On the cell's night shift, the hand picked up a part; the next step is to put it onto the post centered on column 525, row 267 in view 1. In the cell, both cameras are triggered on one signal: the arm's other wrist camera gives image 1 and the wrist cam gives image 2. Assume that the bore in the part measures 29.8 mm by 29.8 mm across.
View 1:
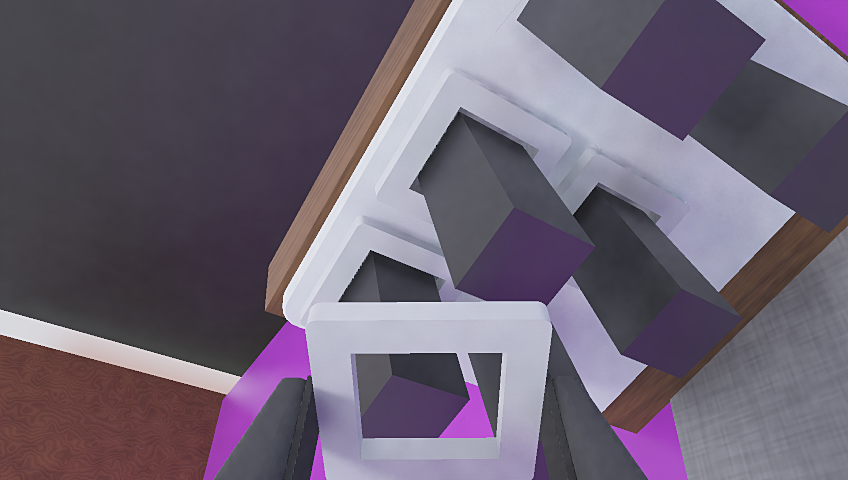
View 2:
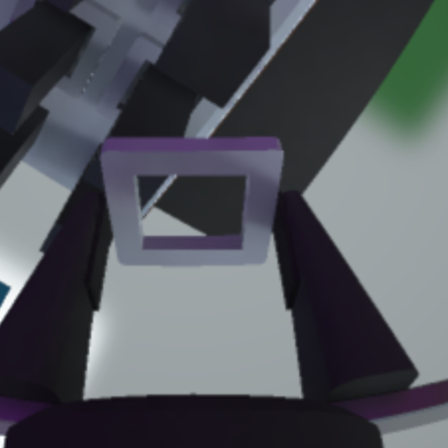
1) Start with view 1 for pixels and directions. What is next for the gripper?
Tilt the part's back end 8.1 degrees right and 5.1 degrees away from the camera, pivoting on its leading end. Twist it 31.5 degrees clockwise, as seen from its back end. Shift the part 29.4 mm right and 3.4 mm towards the camera. Then push it straight on.
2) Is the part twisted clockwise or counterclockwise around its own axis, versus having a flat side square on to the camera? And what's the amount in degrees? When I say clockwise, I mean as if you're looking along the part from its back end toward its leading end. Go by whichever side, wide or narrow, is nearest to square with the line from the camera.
0.0 degrees
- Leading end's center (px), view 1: (429, 388)
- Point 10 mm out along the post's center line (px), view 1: (538, 293)
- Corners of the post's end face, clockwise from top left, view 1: (514, 207), (595, 246), (535, 320), (454, 288)
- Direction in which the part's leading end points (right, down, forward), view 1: [0.00, -0.51, 0.86]
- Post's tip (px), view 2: (126, 175)
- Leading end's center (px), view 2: (192, 201)
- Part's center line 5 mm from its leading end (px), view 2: (192, 214)
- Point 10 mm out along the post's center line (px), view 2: (117, 193)
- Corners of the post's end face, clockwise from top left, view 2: (110, 134), (173, 171), (140, 212), (82, 178)
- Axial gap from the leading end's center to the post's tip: 22.7 mm
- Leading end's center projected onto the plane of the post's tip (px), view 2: (203, 155)
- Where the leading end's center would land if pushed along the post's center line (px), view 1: (413, 319)
